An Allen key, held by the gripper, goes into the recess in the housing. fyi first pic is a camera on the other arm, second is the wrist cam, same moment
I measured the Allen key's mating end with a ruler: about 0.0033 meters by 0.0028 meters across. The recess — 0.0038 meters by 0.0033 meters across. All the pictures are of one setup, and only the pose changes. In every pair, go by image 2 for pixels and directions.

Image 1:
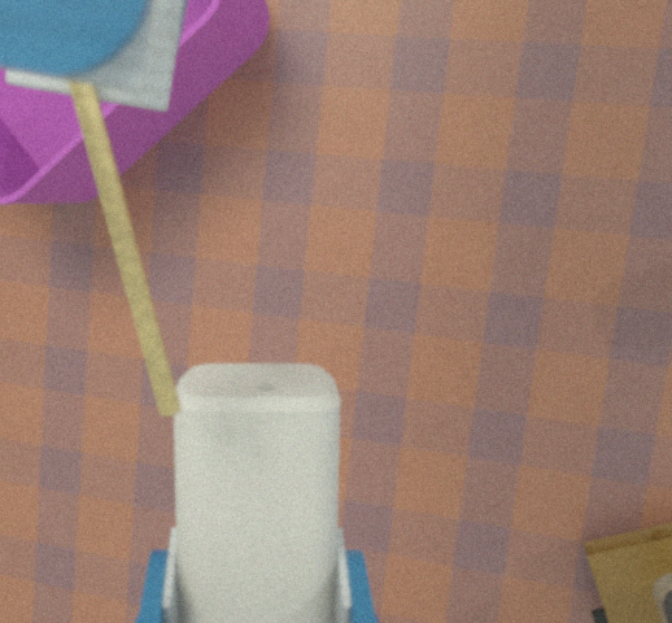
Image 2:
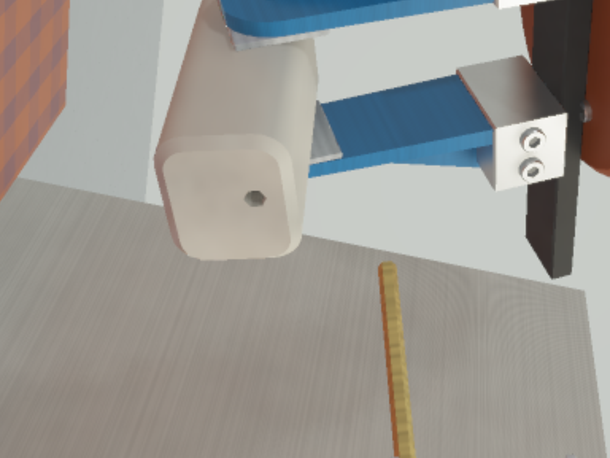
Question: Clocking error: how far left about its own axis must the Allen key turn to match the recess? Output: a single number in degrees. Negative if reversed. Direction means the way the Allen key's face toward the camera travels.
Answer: -0.2

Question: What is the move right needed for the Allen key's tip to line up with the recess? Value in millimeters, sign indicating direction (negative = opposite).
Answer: -23.1

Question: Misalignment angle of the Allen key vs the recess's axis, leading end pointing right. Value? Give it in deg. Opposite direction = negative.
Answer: -6.0

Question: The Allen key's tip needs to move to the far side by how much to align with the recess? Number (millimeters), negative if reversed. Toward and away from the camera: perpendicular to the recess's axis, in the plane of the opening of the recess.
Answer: -9.8
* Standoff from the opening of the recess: 3.4 mm

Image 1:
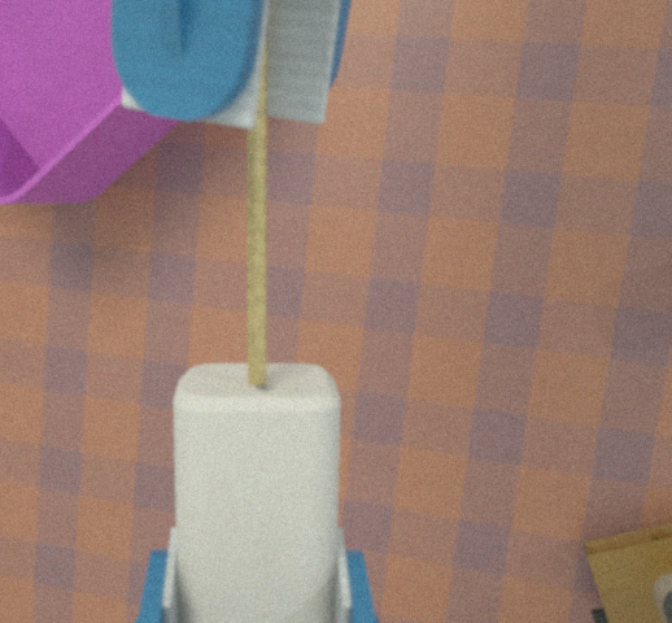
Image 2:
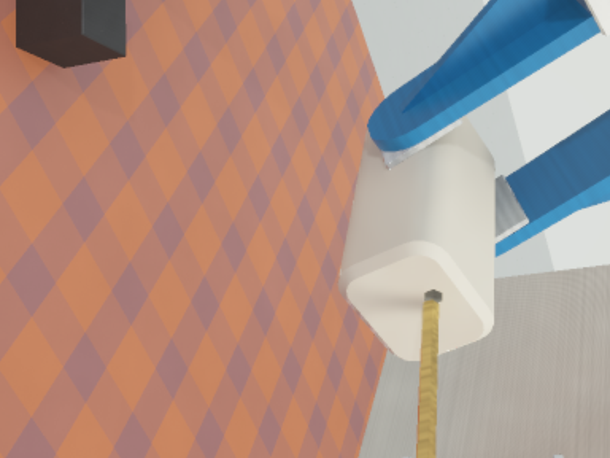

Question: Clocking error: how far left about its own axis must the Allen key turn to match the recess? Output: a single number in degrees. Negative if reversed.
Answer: 10.8

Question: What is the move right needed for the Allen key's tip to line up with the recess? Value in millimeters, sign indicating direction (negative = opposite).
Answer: 0.4

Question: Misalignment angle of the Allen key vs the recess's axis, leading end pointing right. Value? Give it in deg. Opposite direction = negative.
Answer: -1.9

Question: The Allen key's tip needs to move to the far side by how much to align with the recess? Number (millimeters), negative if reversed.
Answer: -2.0
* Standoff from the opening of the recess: 0.2 mm
